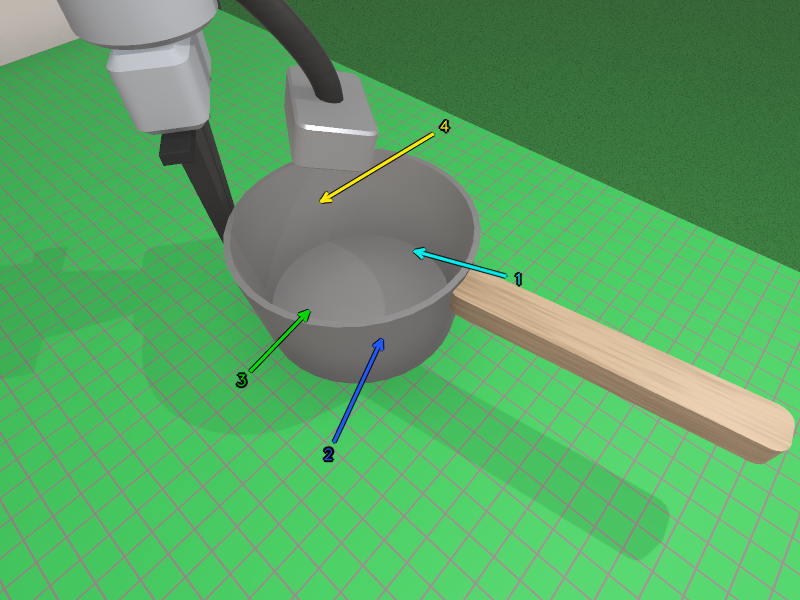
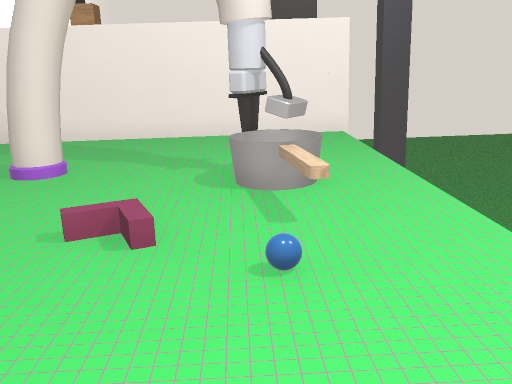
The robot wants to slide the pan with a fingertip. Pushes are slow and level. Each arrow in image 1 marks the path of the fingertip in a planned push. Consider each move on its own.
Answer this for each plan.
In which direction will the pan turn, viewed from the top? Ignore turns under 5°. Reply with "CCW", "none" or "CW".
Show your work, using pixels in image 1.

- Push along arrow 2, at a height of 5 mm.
Center of mass: (371, 279)
Path: (334, 441) to (381, 340)
Looking along the push, its line passes 15 mm right of the center of mass.
Pushing on the right turns it counterclockwise.
Answer: CCW

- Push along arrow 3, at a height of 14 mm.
Center of mass: (371, 279)
Path: (250, 370) to (307, 311)
Looking along the push, its line passes 24 mm left of the center of mass.
Pushing on the left turns it clockwise.
Answer: CW
